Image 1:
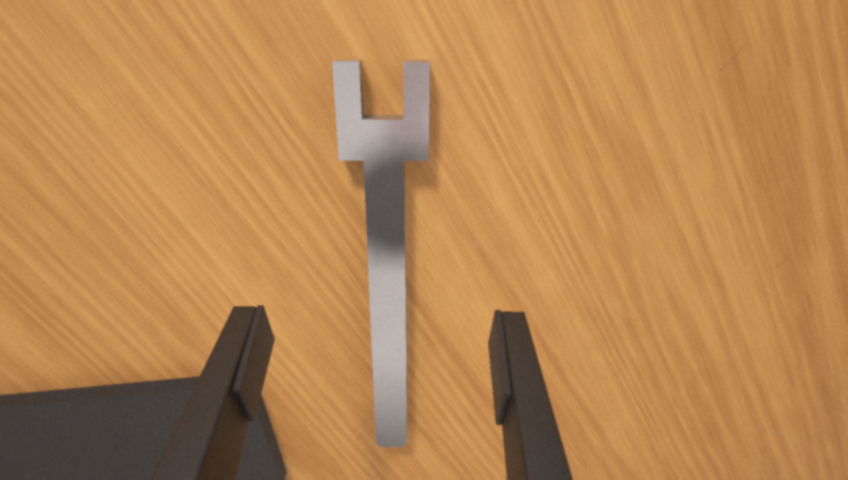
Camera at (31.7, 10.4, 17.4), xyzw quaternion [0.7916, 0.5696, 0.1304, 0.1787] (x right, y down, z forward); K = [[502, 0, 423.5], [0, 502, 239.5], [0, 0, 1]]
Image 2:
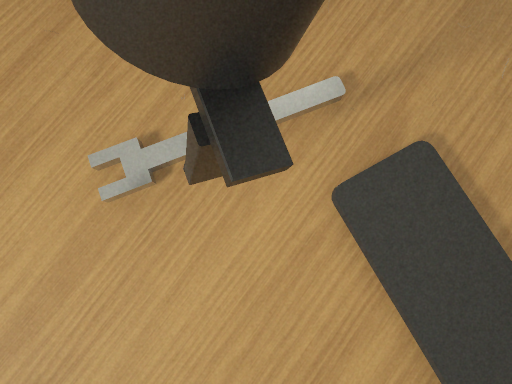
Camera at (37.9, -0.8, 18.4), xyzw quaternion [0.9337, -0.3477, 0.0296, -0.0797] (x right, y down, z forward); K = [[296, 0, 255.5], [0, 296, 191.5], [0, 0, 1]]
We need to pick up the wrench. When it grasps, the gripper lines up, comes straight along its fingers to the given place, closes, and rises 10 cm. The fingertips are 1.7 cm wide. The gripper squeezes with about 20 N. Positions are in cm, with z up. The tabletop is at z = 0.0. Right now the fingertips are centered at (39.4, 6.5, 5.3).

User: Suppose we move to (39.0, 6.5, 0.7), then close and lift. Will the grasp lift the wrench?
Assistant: Yes.

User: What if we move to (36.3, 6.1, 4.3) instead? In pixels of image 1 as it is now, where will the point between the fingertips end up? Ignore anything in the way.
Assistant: (329, 223)

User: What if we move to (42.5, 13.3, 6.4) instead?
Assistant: (644, 373)

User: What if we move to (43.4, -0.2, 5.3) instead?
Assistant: (238, 469)

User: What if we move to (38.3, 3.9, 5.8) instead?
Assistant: (275, 329)
